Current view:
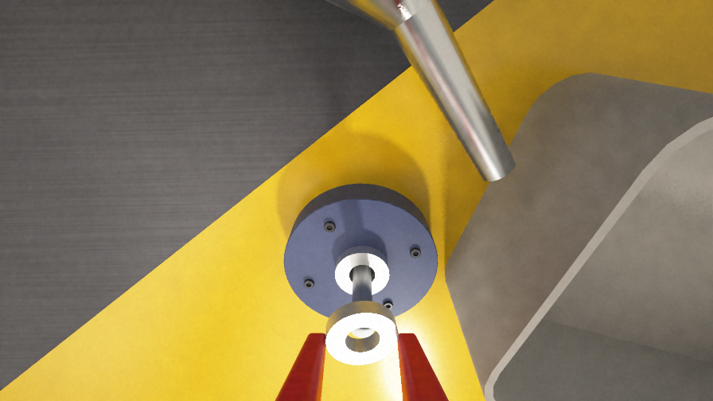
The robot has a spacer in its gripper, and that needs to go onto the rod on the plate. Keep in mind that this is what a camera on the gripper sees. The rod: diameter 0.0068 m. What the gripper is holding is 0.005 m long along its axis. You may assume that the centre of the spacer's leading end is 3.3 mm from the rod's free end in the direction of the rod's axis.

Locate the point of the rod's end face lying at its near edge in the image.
(362, 321)

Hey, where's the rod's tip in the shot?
(362, 329)

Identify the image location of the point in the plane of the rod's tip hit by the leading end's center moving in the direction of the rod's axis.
(360, 317)

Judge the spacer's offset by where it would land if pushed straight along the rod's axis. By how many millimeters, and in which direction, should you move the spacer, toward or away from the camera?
4.8 mm away from the camera

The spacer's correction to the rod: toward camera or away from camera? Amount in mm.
Away from camera, 4.8 mm.

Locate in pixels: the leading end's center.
(360, 326)

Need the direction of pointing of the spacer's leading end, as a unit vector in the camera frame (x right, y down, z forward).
[-0.11, -0.46, 0.88]

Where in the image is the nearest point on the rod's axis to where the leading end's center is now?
(362, 338)

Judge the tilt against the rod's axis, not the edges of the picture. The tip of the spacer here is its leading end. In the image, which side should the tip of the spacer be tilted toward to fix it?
Right

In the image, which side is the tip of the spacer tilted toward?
Left

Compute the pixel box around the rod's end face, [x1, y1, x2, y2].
[350, 321, 373, 337]
